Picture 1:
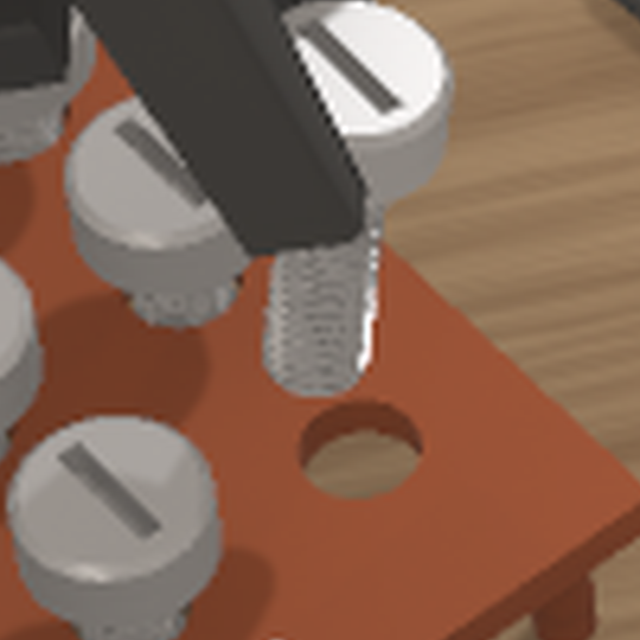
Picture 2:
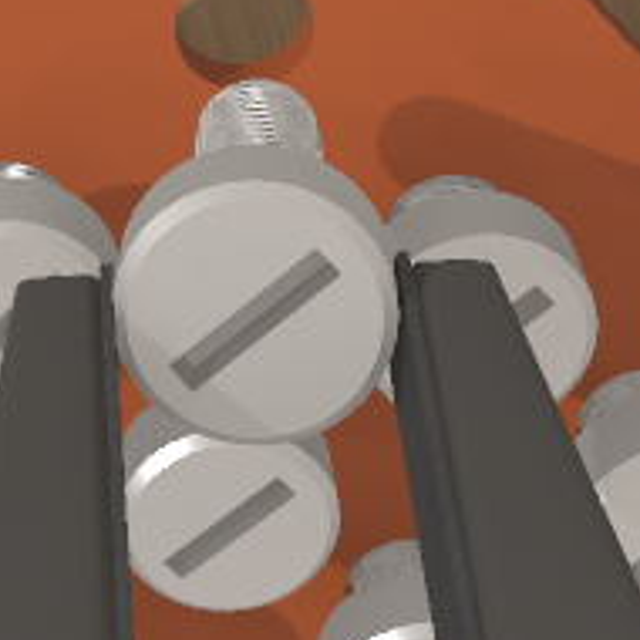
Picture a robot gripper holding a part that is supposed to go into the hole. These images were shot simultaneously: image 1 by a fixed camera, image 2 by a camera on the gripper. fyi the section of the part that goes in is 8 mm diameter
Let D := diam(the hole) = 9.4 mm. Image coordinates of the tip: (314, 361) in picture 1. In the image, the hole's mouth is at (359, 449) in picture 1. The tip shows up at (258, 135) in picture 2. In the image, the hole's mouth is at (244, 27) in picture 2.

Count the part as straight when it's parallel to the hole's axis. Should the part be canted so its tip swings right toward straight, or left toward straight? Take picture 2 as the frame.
Left
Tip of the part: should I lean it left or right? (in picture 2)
Left.
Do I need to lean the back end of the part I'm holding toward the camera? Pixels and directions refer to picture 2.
No.
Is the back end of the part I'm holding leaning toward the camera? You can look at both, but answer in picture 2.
Yes.
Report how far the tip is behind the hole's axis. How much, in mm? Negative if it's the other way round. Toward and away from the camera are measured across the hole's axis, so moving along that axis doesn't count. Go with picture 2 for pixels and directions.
2.4
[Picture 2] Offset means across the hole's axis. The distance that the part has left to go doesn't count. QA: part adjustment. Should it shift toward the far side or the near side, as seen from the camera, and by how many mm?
Near side, 2.4 mm
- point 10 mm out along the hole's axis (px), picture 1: (348, 368)
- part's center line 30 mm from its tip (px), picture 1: (347, 80)
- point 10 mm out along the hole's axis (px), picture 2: (256, 93)
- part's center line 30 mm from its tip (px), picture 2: (254, 310)
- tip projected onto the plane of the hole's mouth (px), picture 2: (245, 60)
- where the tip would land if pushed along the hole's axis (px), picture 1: (326, 450)
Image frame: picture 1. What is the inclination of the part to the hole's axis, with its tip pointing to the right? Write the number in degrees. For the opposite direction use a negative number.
-10
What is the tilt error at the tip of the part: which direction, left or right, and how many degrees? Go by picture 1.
Left, 10°
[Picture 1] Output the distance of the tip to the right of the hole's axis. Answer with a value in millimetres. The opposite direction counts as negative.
-2.4
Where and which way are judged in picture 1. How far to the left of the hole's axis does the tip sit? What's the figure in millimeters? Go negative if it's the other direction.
2.4
